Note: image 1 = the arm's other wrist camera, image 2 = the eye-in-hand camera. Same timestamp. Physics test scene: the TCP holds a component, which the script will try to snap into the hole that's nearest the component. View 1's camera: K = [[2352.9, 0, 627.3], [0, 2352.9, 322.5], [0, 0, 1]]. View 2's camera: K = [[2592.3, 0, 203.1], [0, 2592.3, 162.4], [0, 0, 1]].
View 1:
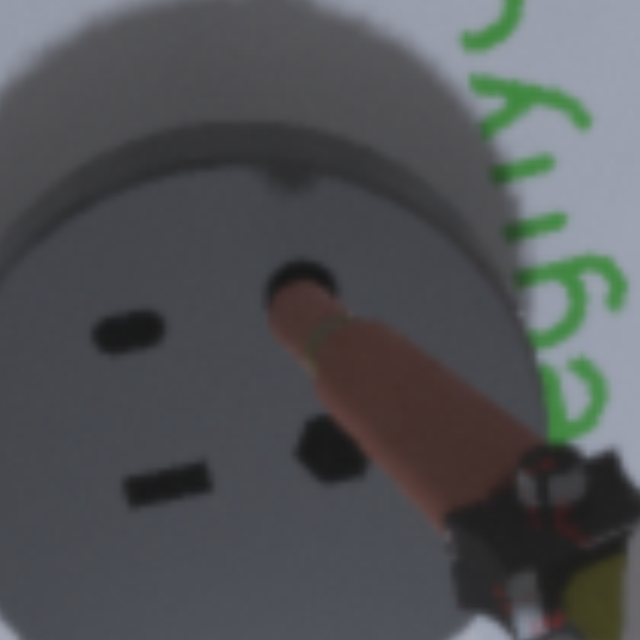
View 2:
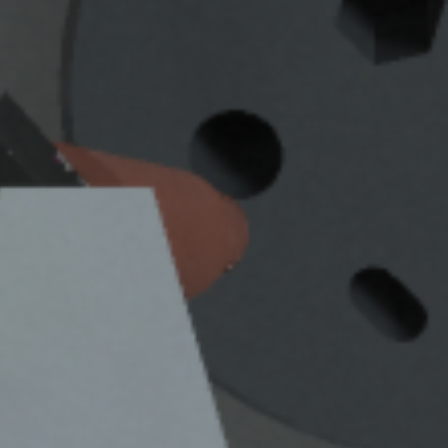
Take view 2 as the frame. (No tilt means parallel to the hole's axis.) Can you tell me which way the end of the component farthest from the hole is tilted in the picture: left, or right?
Left

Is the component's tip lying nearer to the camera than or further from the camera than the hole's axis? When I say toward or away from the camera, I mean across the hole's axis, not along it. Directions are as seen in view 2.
further

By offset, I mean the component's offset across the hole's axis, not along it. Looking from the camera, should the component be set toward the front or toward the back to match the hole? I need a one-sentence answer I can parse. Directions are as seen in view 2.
It should be set toward the front.

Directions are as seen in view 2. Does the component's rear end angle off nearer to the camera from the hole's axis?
yes
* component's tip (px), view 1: (298, 313)
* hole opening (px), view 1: (301, 295)
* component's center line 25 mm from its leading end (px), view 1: (417, 419)
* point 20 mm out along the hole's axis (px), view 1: (312, 364)
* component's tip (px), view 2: (206, 232)
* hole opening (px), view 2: (235, 155)
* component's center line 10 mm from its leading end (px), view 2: (177, 234)
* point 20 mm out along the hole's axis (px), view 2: (218, 247)
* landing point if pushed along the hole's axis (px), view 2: (217, 178)
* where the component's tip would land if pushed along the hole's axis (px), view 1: (292, 274)

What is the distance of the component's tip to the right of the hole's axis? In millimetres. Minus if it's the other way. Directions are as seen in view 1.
-0.5
